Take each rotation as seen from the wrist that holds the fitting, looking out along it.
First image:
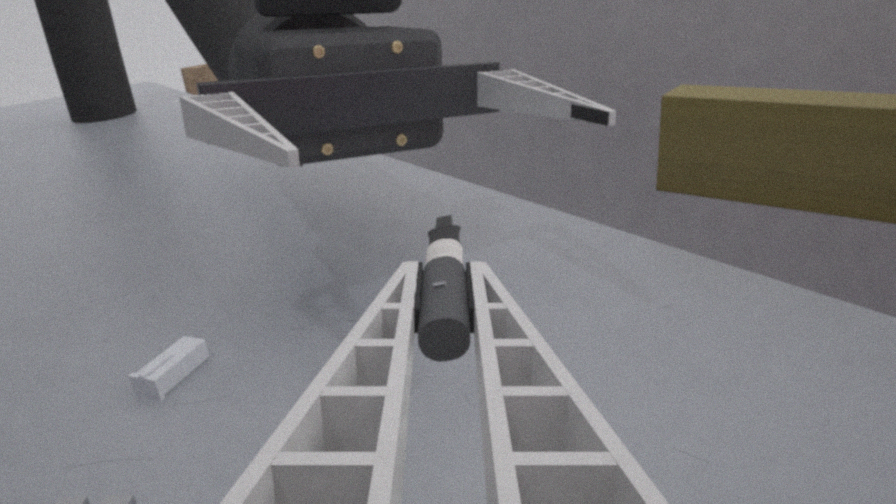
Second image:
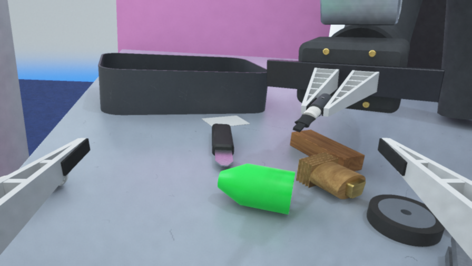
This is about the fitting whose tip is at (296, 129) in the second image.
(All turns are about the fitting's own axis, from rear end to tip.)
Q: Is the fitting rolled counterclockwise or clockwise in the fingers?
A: Counterclockwise
